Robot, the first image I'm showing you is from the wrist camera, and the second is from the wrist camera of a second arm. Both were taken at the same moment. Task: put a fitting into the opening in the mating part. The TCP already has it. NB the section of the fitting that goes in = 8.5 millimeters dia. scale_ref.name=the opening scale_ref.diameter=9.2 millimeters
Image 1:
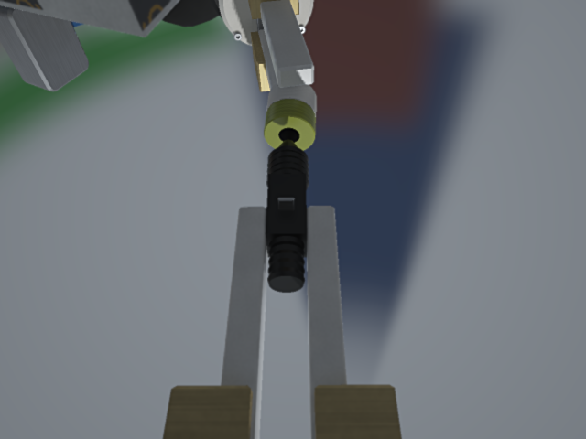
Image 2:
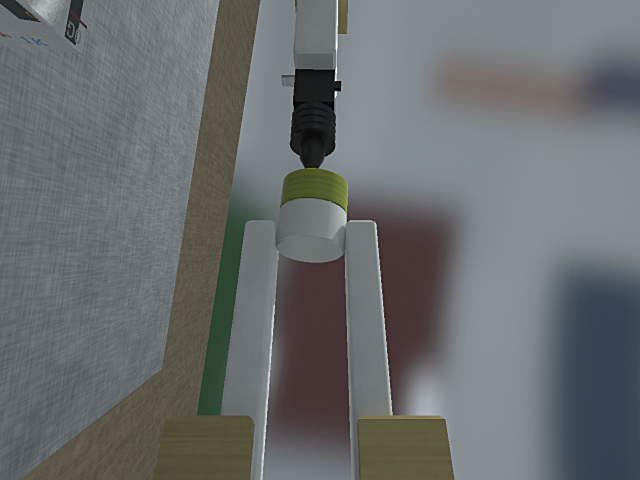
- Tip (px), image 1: (288, 143)
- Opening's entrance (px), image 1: (289, 135)
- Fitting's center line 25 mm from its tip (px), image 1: (287, 189)
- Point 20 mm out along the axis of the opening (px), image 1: (286, 171)
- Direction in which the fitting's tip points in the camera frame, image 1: [0.00, -0.79, 0.61]
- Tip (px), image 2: (311, 167)
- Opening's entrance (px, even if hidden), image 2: (315, 184)
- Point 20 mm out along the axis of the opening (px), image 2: (320, 135)
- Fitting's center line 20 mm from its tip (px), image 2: (313, 122)
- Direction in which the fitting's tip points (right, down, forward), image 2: [-0.03, 0.89, -0.46]
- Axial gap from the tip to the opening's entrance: 6.8 mm
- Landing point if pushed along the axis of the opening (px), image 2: (309, 184)
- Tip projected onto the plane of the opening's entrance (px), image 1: (289, 132)
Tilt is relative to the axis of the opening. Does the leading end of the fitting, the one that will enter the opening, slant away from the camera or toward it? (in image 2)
toward
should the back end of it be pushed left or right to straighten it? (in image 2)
right
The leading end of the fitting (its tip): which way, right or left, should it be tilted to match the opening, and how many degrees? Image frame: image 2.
Left, 2.3°
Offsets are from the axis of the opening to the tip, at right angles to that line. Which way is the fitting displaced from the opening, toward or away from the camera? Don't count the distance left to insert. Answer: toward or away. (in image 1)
toward
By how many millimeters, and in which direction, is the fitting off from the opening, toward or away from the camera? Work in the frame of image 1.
2.0 mm toward the camera
